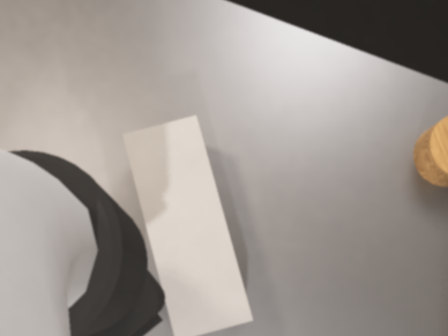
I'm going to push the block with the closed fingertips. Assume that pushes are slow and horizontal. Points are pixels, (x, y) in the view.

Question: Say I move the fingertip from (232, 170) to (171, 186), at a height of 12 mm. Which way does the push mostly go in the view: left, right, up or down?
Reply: left

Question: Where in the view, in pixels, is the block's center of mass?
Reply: (187, 230)

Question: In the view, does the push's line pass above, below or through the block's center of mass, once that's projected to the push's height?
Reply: Above it

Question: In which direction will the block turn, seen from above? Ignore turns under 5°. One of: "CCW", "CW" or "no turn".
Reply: CCW
